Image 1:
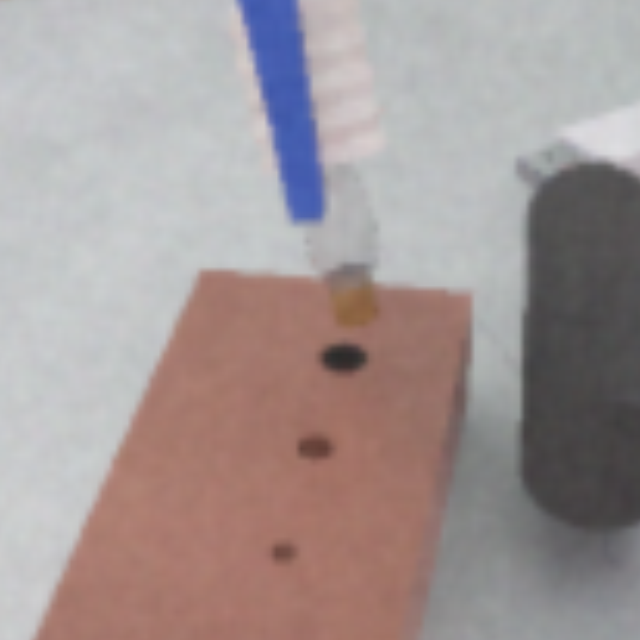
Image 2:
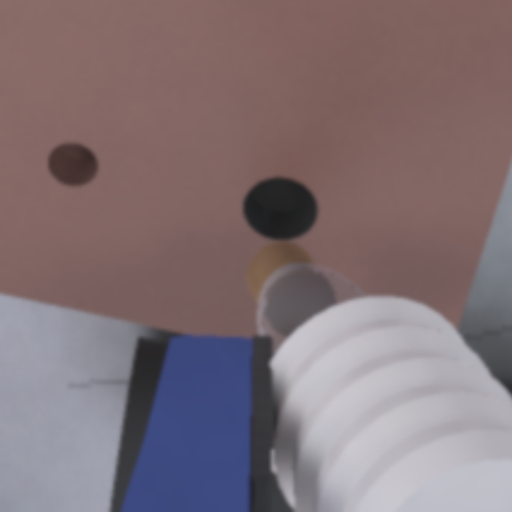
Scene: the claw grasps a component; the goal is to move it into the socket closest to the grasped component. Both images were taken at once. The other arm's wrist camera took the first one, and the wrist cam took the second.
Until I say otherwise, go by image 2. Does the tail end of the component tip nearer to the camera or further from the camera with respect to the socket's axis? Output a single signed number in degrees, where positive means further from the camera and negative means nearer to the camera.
-11

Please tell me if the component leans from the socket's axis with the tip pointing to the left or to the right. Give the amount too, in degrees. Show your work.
Tip at (276, 267)
30 mm back along its center line: (388, 435)
If it were straight, that would be at (261, 498)
The difference has a component of 123.1 px to the right
At about 13.09 px/mm, that's 123.1 / 13.09 = 9.4 mm
Its tail end leans asin(9.4 / 30) = 18° that way, so its tip points to the left
So: 18° left

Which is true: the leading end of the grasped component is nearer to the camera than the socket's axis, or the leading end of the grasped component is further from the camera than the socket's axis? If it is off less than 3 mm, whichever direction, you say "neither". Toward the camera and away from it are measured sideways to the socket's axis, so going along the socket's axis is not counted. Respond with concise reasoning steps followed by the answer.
Image 2: tip at (276, 267), socket at (280, 209)
Image 1: tip at (357, 321), socket at (343, 357)
Let g be the gap along the axis, d the offset away from image 2's camera, and s the offset to the right in image 2
s ≈ 0.0 mm
In image 2 it looks 5.4 mm out along the axis: 0.56 g + 0.83 d = 5.4
In image 1 it looks 5.1 mm out along the axis: 0.79 g - 0.03 d + 0.61 s = 5.1
Solving: g = 6.5 mm, d = 2.1 mm
So: neither
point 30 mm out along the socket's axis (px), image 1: (338, 181)
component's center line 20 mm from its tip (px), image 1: (330, 188)
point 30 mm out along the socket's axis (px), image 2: (266, 418)
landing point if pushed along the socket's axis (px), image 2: (278, 227)
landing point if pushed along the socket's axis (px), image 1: (358, 357)
